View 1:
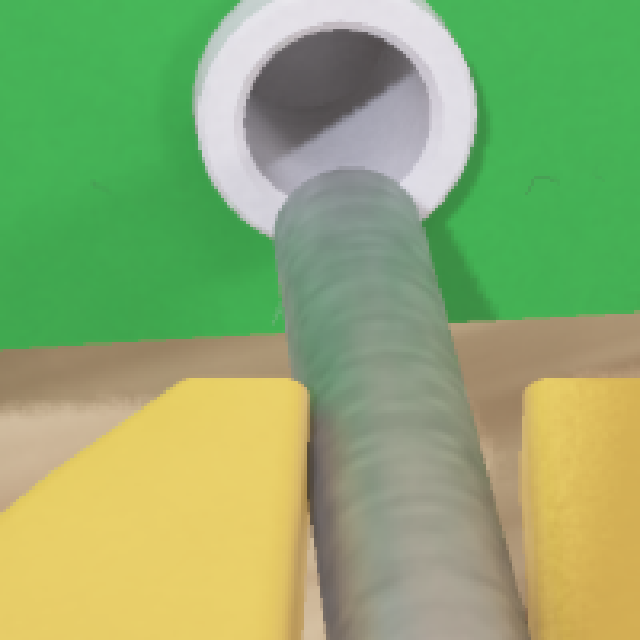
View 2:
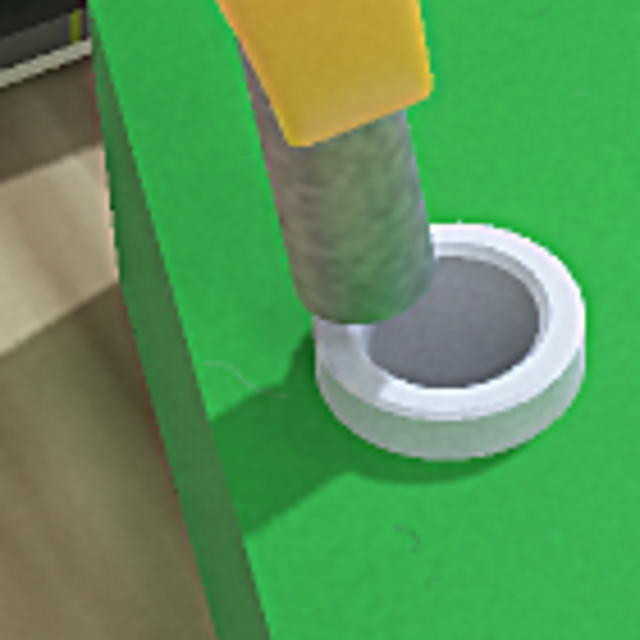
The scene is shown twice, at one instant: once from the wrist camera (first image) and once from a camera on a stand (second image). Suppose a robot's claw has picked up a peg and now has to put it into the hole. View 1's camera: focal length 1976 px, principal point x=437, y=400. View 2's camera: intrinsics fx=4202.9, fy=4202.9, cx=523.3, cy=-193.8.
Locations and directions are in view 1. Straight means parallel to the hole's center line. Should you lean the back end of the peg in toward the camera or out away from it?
toward
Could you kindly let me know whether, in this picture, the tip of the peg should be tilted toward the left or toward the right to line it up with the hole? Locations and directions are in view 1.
The tip should be tilted toward the left.
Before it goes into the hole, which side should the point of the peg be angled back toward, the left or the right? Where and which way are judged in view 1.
It should be angled back toward the left.
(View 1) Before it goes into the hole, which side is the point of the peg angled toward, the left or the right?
It's angled toward the right.
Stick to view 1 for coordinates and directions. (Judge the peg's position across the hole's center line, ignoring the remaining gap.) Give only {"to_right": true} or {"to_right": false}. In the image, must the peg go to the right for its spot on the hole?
{"to_right": true}
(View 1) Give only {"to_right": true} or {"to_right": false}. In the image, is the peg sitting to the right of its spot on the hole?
{"to_right": false}
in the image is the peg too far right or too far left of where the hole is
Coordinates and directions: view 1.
too far left
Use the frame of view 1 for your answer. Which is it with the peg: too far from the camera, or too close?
Too far from the camera, 4.7 mm.
